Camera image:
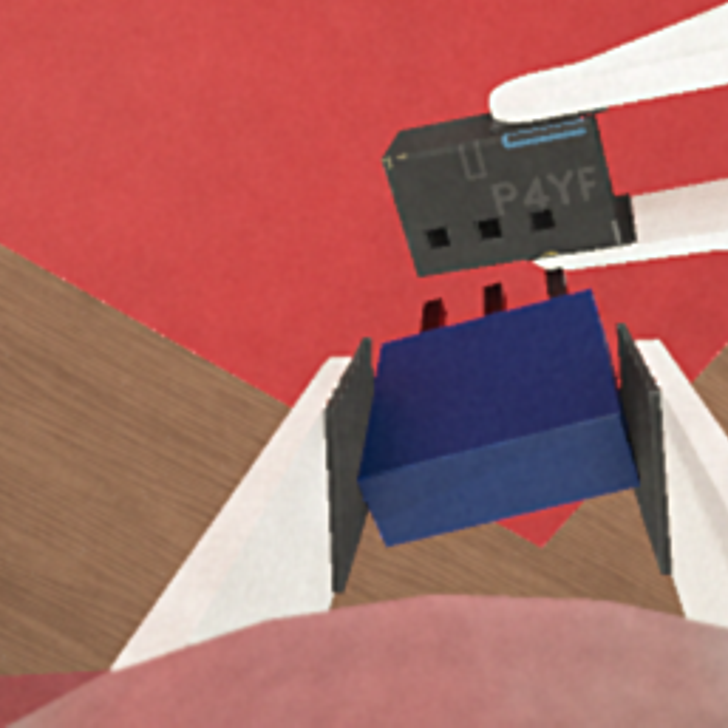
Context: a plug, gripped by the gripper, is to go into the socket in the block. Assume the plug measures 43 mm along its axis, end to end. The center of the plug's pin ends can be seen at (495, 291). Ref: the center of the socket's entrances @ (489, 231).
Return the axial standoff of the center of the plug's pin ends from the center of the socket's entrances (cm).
2.20 cm
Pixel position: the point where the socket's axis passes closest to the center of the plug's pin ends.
(476, 289)
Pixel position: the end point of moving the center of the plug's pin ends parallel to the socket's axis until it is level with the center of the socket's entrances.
(506, 232)
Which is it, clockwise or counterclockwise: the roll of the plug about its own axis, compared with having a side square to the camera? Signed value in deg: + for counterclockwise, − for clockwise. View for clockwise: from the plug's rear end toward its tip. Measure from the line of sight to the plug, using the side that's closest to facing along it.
+16
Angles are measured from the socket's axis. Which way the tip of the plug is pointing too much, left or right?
It points too much to the left.
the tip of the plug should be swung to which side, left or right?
right
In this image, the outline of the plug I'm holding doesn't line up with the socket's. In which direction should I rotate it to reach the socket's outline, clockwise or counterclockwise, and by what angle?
Clockwise, 2°.
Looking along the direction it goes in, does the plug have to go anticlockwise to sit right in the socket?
No
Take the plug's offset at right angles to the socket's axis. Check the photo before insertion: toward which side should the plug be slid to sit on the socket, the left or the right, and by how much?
The left, 3.6 mm
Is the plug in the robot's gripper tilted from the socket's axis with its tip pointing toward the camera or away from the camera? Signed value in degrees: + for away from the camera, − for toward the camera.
0
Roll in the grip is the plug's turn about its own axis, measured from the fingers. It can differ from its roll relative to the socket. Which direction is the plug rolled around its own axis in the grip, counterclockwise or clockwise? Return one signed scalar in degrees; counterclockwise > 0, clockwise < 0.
+13
